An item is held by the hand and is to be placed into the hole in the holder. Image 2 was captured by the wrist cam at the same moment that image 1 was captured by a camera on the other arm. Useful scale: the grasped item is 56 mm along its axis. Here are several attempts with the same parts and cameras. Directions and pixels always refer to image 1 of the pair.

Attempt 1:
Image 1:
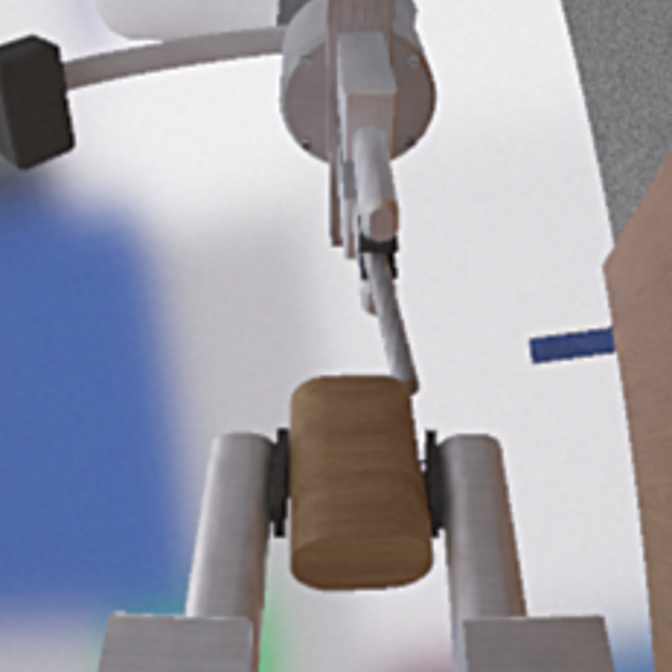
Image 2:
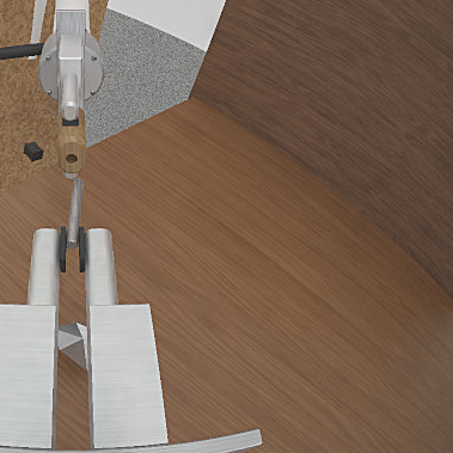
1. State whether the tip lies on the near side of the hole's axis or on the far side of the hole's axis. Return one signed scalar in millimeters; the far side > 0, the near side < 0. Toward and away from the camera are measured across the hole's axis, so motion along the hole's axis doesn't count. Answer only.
+5
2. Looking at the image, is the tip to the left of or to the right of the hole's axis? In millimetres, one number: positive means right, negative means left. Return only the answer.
+12
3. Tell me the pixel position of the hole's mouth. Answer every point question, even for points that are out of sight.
(355, 394)
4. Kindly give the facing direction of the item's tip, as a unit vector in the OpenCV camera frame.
[0.14, 0.70, -0.70]

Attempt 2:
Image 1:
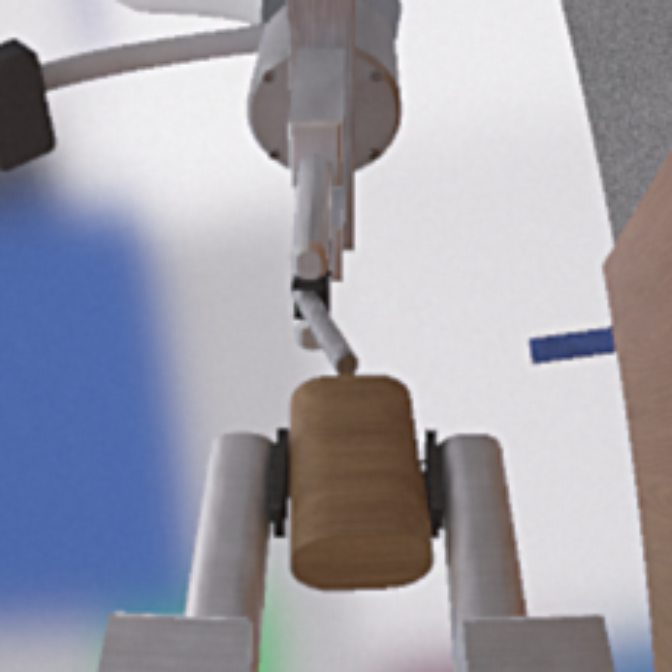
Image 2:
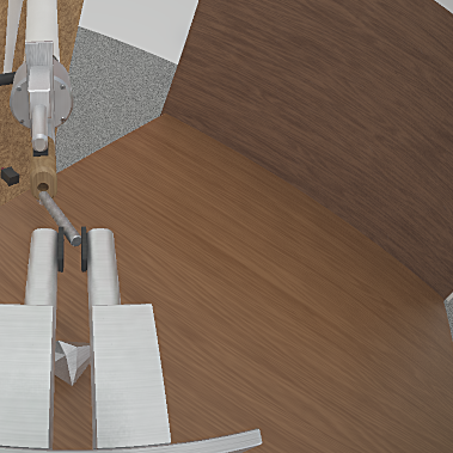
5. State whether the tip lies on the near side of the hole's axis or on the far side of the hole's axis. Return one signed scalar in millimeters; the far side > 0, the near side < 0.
0
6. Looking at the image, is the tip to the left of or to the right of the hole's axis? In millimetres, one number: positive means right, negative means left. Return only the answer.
-1
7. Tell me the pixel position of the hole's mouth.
(355, 394)
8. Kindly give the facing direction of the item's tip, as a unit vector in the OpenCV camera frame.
[0.25, 0.40, -0.88]

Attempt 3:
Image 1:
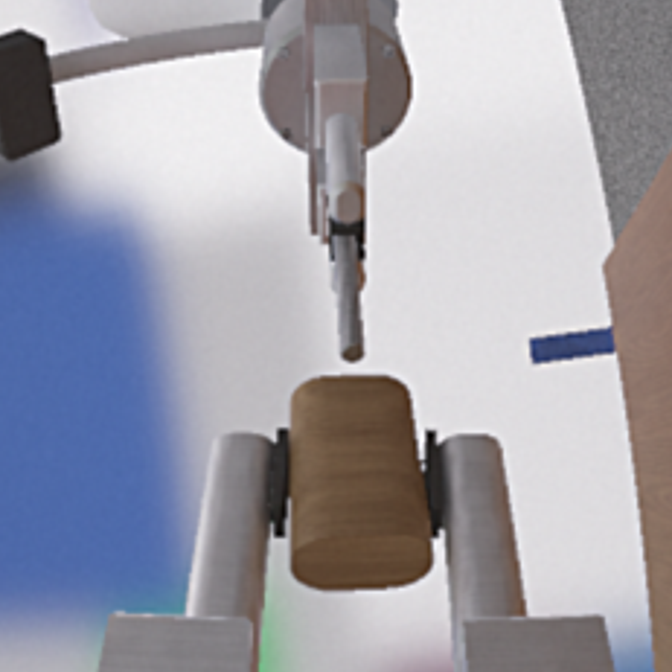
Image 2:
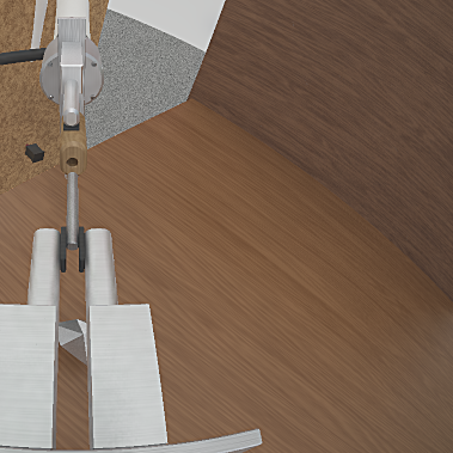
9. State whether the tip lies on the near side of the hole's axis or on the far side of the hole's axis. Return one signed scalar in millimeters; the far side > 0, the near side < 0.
0
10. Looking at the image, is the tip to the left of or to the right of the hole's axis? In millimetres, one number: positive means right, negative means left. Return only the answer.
0
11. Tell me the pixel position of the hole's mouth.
(355, 394)
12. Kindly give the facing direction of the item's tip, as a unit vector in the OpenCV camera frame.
[0.05, 0.66, -0.75]

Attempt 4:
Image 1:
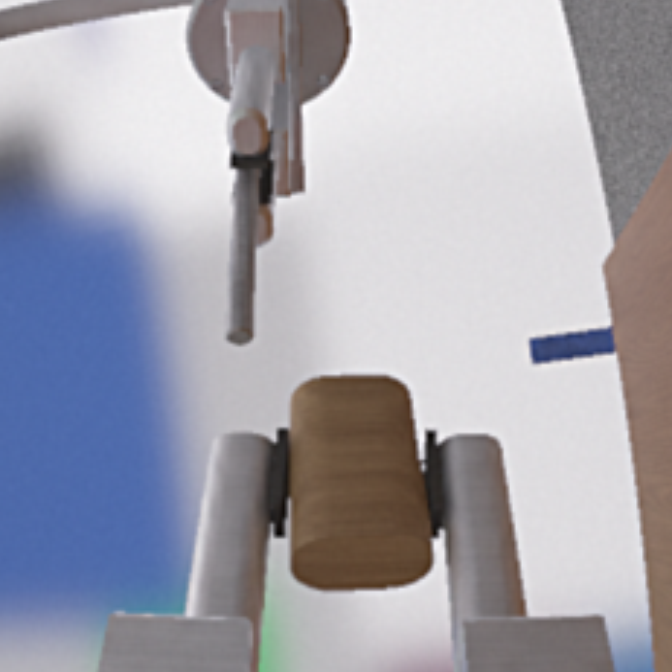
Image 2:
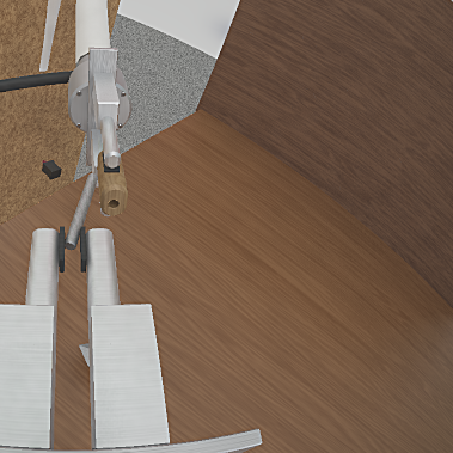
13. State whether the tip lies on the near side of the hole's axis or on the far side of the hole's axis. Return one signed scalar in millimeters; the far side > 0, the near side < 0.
-13
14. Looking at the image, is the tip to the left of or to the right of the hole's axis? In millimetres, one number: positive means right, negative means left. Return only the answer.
-25
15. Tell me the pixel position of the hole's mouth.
(355, 394)
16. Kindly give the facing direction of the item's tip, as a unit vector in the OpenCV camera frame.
[0.05, 0.82, -0.57]

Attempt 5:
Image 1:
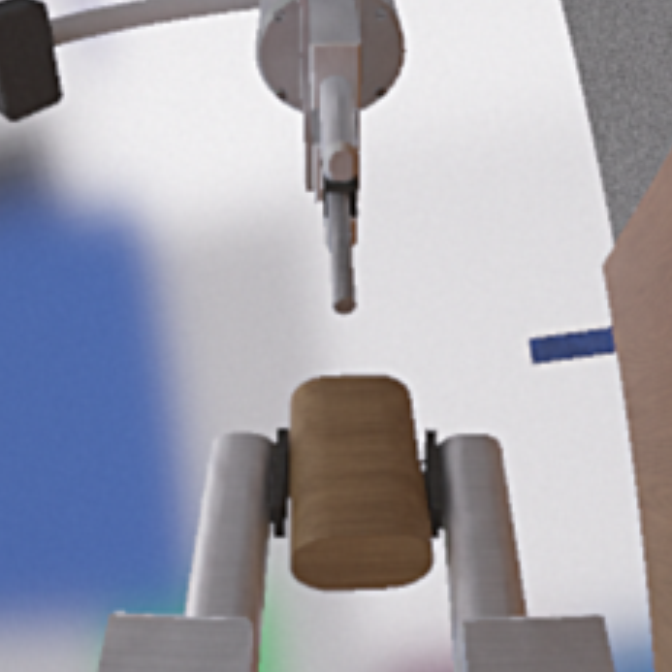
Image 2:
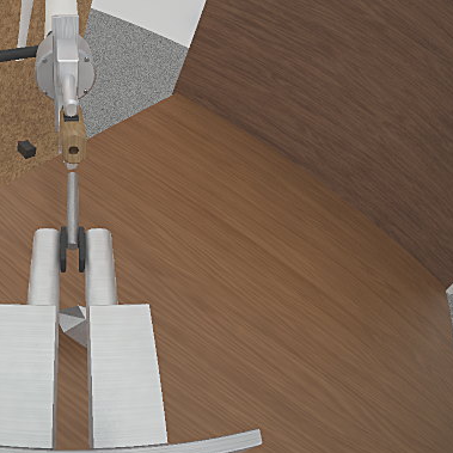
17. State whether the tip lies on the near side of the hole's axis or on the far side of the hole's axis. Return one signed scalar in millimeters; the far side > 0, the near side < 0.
-2
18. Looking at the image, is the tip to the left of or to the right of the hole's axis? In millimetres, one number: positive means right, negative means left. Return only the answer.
-1
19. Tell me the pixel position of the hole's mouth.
(355, 394)
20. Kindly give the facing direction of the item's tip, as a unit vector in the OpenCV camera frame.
[0.06, 0.70, -0.71]

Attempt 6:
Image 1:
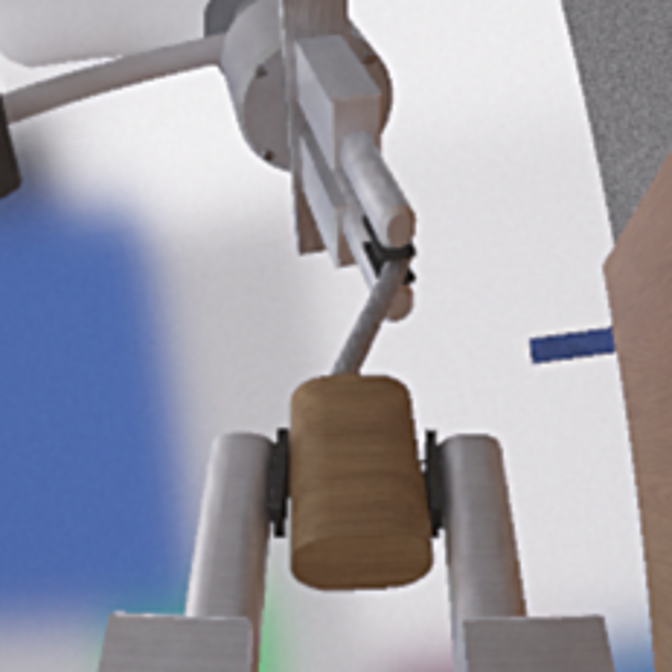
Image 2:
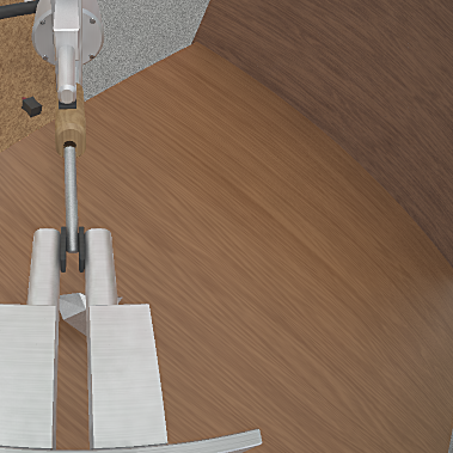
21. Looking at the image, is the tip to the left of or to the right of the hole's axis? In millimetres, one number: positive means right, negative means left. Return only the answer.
-3
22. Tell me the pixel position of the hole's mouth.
(355, 394)
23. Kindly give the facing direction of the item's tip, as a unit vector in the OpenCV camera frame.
[-0.29, 0.62, -0.73]
